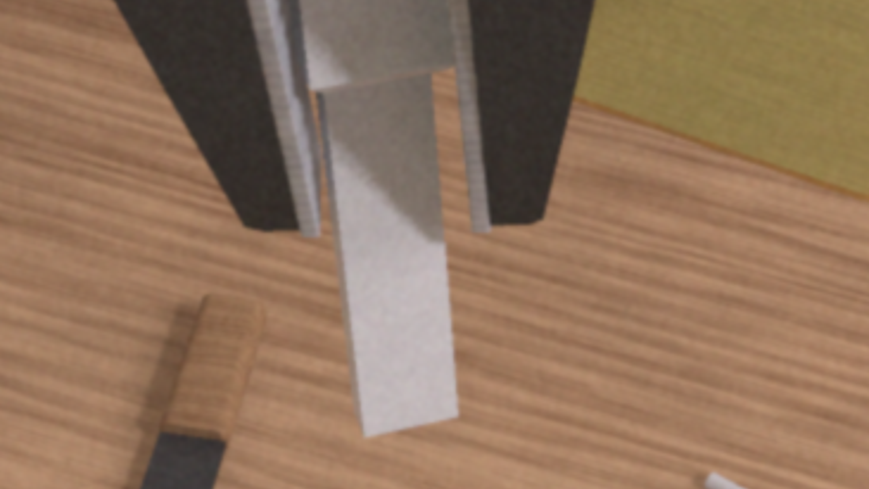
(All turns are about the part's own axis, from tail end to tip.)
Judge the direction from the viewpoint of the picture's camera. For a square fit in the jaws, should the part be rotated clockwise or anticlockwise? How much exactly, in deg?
18 deg clockwise

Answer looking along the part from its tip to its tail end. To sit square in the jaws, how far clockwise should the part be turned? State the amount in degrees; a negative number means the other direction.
-18
